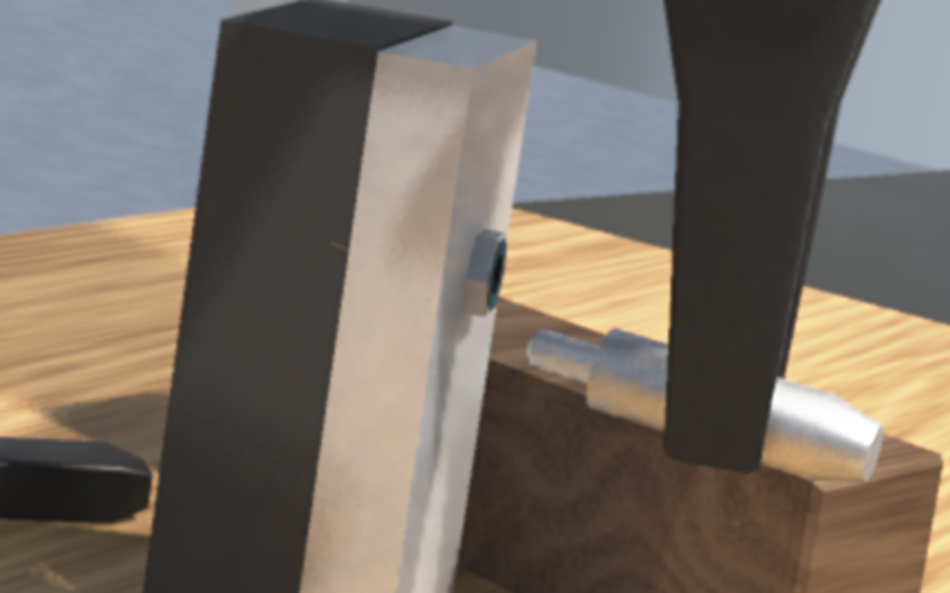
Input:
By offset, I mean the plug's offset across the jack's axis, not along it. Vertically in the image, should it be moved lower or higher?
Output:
Higher
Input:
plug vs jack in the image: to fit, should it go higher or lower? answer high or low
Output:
high
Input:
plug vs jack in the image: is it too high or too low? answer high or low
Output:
low
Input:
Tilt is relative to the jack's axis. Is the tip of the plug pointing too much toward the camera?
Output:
No
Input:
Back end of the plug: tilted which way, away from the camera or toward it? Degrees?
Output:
Toward the camera, 11°
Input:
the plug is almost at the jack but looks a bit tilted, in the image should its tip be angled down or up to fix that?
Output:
its tip should be angled down.
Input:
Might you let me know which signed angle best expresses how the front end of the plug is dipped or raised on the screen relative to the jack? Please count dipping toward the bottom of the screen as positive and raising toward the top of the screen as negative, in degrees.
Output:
-5°
